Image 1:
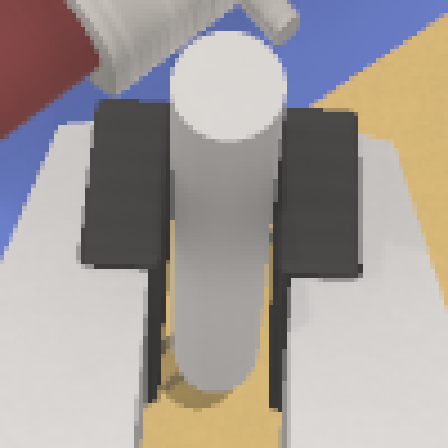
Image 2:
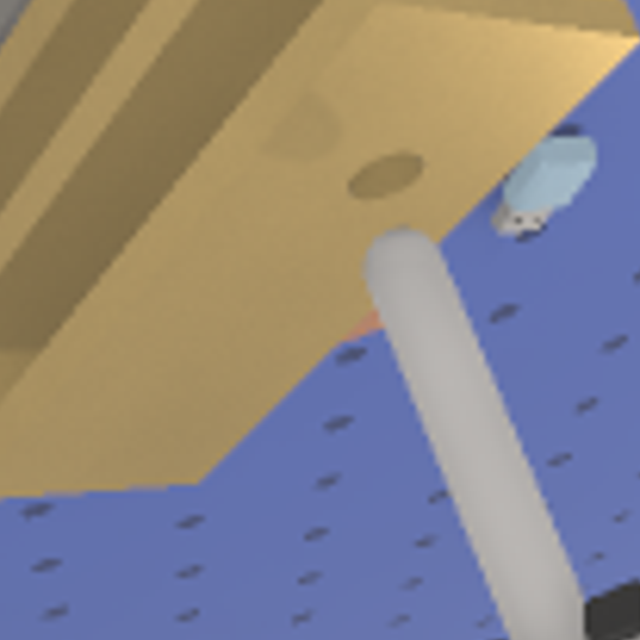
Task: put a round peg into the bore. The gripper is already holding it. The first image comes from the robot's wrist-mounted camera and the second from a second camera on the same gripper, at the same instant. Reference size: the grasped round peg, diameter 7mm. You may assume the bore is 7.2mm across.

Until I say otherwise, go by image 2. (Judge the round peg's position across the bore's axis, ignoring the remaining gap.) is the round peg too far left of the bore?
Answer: yes
